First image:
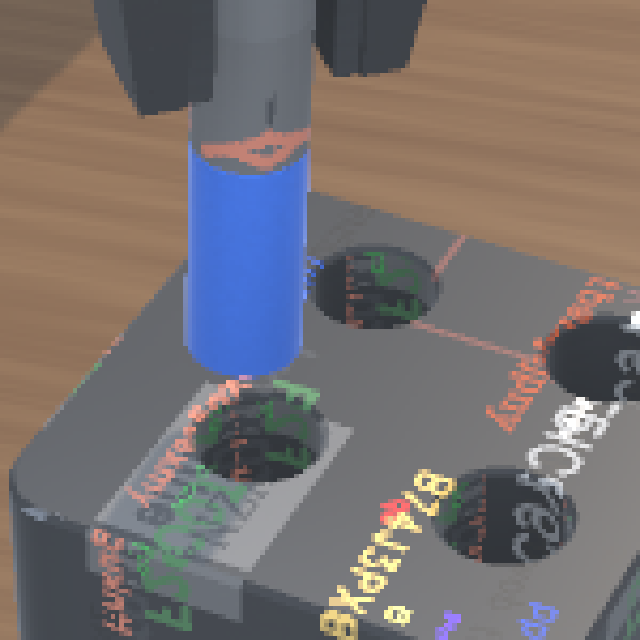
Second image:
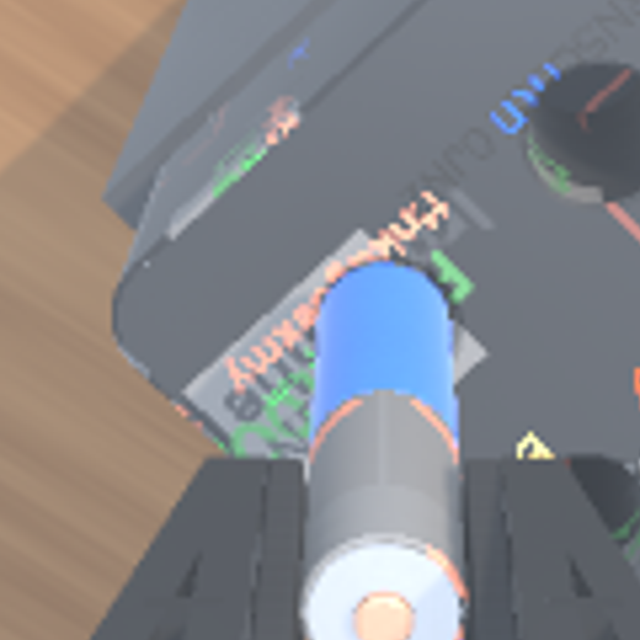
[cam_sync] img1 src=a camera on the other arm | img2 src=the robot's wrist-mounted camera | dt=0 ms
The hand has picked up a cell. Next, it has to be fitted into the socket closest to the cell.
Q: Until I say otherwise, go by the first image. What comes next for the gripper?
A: Move the cell 1.2 mm to the right and 3.6 mm nearer to the camera. Then slide it straight in.
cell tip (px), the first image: [244, 342]
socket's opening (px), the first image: [258, 435]
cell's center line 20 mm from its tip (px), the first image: [248, 166]
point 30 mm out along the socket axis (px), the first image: [254, 170]
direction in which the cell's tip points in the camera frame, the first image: [-0.03, 0.78, 0.63]
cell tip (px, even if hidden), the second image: [383, 323]
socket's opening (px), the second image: [386, 328]
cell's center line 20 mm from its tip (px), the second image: [383, 437]
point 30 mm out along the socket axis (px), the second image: [375, 490]
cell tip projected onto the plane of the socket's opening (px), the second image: [386, 286]
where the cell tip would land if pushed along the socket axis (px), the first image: [245, 410]
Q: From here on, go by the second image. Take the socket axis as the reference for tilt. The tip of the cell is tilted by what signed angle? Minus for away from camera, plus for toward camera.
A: +2°
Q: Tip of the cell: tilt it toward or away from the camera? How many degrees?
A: Away, 2°
